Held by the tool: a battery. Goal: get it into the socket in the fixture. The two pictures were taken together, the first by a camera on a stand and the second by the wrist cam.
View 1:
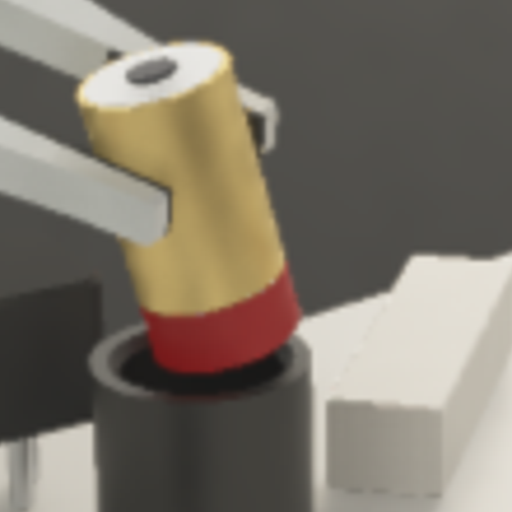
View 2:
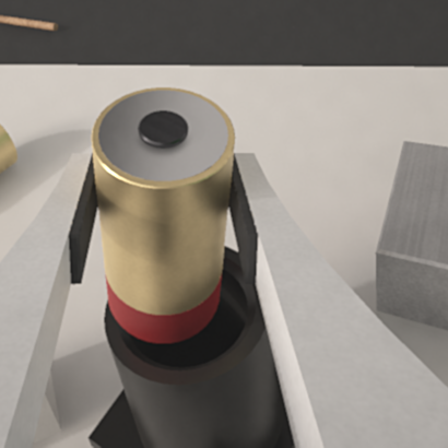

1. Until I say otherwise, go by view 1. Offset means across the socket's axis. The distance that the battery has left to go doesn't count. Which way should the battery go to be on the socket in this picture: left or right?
left
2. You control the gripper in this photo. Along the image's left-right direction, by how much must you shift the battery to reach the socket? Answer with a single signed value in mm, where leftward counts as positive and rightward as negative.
+5 mm
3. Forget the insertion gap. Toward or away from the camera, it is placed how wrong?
Too far away from the camera
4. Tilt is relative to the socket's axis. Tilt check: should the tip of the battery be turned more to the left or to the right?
left
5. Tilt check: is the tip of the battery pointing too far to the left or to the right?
right
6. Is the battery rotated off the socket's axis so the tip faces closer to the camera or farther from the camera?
Farther
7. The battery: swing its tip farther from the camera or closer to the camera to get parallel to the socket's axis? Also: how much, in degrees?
Closer, 3.2°
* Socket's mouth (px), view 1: (201, 357)
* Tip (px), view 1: (228, 336)
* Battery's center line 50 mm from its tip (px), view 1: (152, 74)
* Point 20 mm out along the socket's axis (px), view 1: (198, 249)
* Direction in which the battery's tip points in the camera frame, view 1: [0.20, 0.88, 0.43]
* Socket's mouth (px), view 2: (185, 303)
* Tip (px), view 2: (163, 288)
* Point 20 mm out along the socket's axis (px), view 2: (170, 240)
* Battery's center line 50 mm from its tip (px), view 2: (163, 131)
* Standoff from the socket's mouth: 3 mm
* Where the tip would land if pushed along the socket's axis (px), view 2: (165, 297)
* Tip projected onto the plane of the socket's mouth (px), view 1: (228, 351)
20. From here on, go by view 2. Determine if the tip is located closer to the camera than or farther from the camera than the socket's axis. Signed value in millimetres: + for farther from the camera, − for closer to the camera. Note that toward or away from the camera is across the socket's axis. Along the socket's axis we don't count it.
3
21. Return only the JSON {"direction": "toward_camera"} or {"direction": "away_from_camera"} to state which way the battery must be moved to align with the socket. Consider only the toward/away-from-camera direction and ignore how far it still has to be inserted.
{"direction": "toward_camera"}
